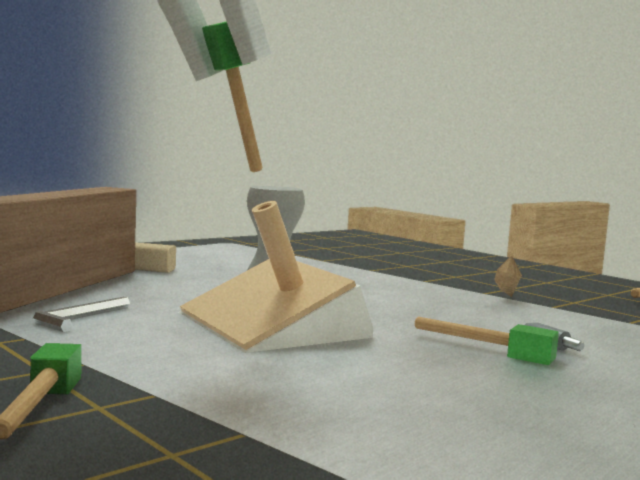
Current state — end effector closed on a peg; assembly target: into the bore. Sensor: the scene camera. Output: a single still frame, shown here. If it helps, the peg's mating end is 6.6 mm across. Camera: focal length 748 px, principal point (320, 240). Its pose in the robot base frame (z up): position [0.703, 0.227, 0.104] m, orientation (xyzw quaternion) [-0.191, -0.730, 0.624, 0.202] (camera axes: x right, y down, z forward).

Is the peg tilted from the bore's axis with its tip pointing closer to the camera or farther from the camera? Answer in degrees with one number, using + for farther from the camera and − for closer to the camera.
-2
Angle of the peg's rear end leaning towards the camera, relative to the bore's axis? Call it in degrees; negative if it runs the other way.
-2
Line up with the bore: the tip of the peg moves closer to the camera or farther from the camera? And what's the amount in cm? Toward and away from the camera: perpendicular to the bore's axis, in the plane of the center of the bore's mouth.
farther, 0.4 cm
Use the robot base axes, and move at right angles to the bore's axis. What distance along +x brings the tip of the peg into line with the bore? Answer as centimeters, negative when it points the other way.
0.1
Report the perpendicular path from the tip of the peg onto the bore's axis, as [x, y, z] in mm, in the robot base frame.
[0.6, -4.2, -0.3]
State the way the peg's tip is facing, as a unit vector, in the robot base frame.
[-0.31, -0.01, -0.95]
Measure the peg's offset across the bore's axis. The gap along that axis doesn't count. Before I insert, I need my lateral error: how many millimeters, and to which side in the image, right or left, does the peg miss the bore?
2 mm, right
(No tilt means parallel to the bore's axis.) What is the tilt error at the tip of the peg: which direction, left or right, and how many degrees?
Left, 5°
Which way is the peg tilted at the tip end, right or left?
Left
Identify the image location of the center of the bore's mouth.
(264, 206)
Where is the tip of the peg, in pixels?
(256, 170)
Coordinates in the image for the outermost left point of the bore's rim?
(257, 208)
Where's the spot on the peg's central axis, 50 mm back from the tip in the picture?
(232, 71)
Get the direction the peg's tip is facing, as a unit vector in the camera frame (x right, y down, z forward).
[0.20, 0.93, 0.31]
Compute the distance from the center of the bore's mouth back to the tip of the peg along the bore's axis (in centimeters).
2.0 cm
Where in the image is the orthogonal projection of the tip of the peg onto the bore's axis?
(251, 170)
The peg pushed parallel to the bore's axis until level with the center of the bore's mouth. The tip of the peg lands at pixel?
(269, 206)
